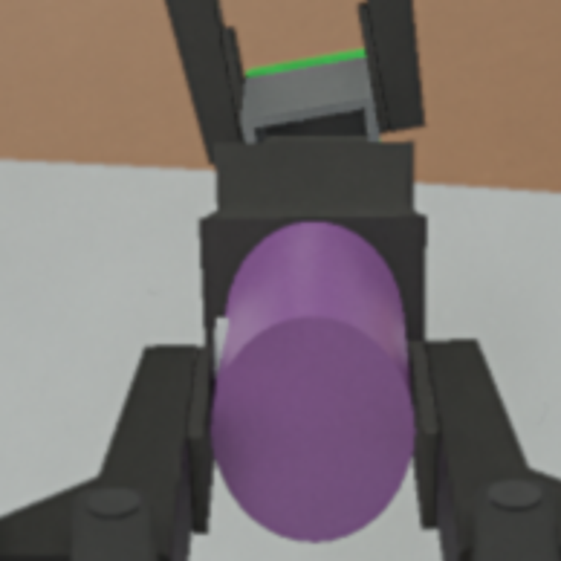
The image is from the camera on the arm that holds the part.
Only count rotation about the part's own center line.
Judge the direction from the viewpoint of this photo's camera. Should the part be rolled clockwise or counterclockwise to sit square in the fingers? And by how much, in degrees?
0 deg
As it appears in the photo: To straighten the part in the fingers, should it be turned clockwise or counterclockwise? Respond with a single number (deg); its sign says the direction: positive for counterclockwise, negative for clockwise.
0
